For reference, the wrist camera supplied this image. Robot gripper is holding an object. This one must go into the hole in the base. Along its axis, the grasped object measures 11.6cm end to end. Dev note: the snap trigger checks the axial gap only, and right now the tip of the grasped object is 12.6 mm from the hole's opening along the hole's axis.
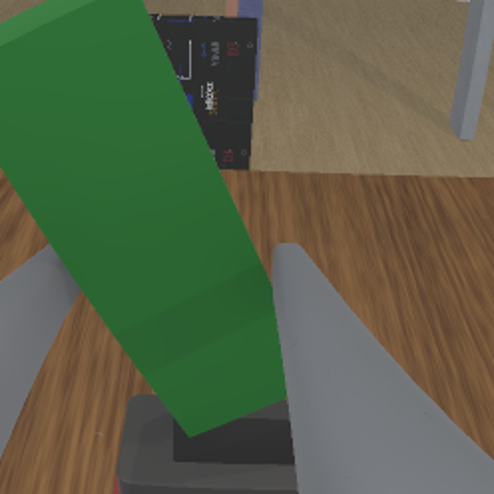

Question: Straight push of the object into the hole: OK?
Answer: No. Swing the object's top 22° right and 7° away from the camera, pivoting on its tip. Twist it 13° clockwise, as seen from its top. Move the object 0.6 mm left and 8.1 mm toward the camera. Then push it straight in.
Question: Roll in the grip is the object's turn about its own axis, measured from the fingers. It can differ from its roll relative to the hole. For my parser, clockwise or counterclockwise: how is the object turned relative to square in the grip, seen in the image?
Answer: counterclockwise
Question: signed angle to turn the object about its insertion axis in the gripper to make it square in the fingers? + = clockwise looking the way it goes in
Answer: +14°
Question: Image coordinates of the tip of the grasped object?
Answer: [245, 390]
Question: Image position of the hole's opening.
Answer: [238, 440]
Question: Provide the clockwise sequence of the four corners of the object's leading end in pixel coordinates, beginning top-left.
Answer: [179, 394], [298, 343], [317, 384], [189, 437]
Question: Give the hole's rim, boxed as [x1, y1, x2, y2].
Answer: [168, 415, 308, 464]
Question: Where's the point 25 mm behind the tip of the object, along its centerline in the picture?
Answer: [213, 335]
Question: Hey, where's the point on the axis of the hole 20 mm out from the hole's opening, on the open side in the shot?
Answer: [242, 394]
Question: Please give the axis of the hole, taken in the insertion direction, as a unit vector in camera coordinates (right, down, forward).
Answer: [-0.03, 0.90, 0.44]
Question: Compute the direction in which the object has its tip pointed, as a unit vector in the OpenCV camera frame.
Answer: [0.35, 0.80, 0.49]
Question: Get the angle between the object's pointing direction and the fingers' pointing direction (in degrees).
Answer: 70°
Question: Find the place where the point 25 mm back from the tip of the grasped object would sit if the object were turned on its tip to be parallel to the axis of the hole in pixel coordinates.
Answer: [251, 325]
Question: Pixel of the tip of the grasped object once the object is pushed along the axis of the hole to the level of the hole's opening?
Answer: [242, 419]
